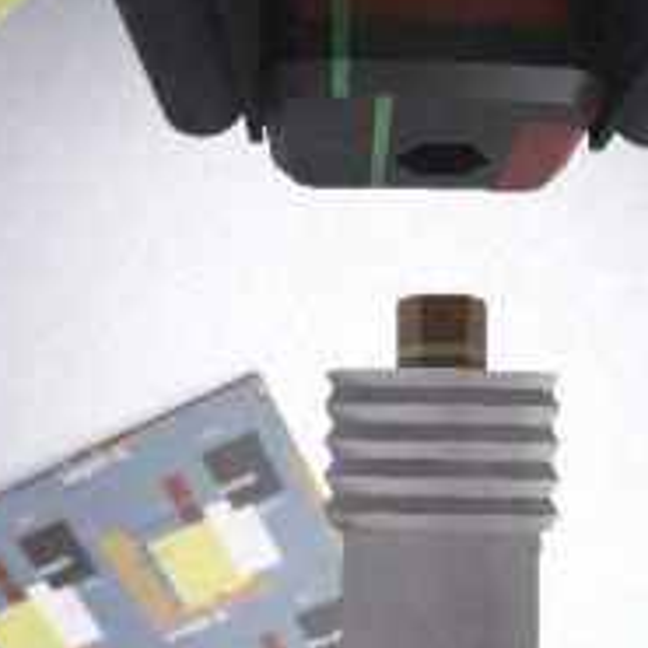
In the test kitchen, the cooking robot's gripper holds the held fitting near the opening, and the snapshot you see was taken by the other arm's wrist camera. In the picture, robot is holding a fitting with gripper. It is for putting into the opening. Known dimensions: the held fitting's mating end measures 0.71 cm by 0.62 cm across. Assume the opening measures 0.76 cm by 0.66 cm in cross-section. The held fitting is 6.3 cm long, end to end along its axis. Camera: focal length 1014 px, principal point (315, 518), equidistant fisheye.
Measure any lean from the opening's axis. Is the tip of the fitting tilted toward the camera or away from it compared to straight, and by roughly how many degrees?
Toward the camera, 5°
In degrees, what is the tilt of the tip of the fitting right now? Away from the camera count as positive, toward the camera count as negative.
-5°
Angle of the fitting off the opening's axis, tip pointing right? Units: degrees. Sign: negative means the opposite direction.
+1
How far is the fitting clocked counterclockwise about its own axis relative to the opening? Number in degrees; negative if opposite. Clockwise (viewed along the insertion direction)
+3
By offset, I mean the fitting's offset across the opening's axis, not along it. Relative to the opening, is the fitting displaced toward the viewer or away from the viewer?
Away from the viewer
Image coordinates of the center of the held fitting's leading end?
(441, 298)
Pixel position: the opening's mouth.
(442, 160)
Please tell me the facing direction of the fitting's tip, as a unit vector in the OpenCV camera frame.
[0.01, -1.00, -0.05]
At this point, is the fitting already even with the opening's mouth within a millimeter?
no
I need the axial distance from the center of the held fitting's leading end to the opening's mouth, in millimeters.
10.9
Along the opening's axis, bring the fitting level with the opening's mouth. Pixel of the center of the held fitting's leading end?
(439, 168)
